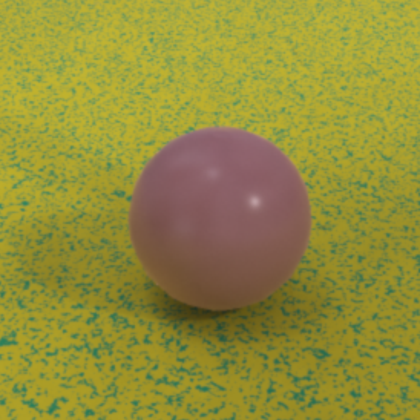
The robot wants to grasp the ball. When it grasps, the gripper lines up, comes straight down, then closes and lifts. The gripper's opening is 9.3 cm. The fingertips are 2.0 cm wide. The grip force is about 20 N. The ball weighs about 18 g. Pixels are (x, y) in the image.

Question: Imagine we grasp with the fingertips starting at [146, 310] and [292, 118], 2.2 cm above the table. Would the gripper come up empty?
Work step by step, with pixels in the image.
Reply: Way in: clear.
The fingers overlap it by 1.7 cm from their tips.
Width at the pads: 3.7 cm
Once gripped, the pads press on it about 10° from head-on.
Weight: about 18 g
Center of mass: [220, 218], 0.1 cm horizontally from the middle of where it's gripped
The pads can hold that.
Answer: No
